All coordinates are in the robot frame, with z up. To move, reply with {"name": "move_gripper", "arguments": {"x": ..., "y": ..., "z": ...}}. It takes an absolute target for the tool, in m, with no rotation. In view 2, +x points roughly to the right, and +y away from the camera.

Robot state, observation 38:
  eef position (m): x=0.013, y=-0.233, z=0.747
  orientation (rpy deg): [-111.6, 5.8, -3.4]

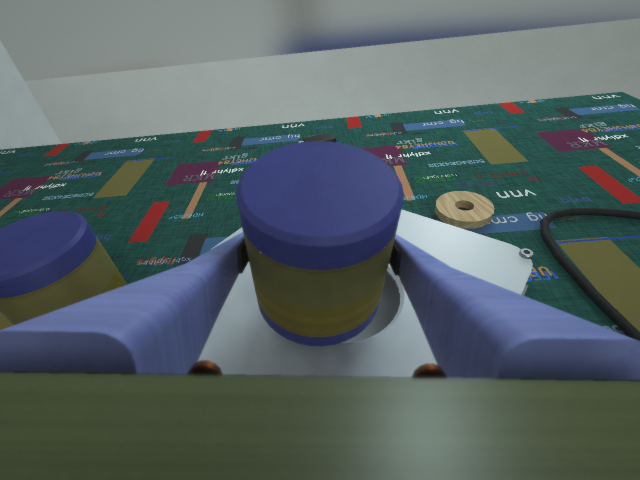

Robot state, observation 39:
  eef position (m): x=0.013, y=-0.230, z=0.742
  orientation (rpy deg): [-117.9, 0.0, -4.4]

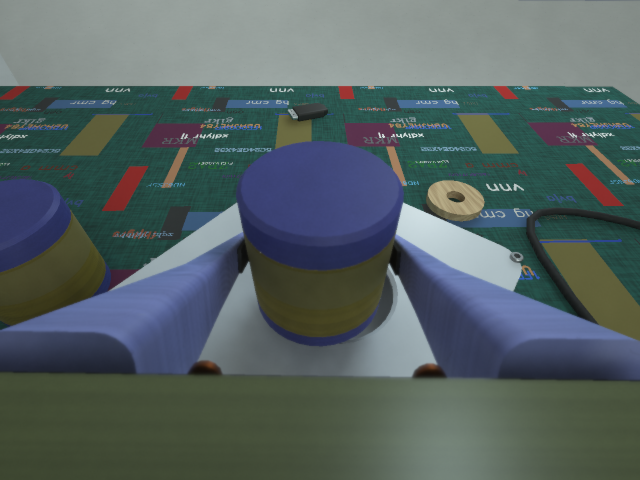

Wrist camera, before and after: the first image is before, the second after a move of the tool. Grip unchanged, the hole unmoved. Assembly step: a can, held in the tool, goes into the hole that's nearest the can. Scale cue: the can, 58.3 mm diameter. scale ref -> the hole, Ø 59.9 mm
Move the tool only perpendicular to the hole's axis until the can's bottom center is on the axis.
{"name": "move_gripper", "arguments": {"x": 0.023, "y": -0.221, "z": 0.742}}
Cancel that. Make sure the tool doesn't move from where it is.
{"name": "move_gripper", "arguments": {"x": 0.013, "y": -0.230, "z": 0.742}}
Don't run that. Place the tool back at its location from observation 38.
{"name": "move_gripper", "arguments": {"x": 0.013, "y": -0.233, "z": 0.747}}
